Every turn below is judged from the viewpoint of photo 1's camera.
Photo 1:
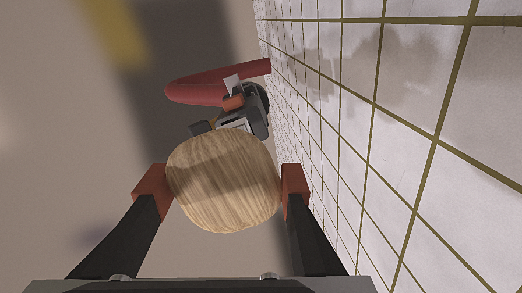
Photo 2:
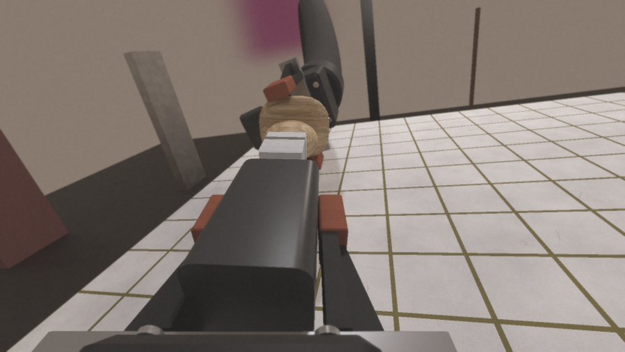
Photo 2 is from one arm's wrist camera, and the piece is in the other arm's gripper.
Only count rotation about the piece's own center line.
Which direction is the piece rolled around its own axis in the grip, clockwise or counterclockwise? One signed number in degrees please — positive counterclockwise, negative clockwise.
21

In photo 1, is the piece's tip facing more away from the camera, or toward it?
Away

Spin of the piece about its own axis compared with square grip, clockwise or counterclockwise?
Counterclockwise
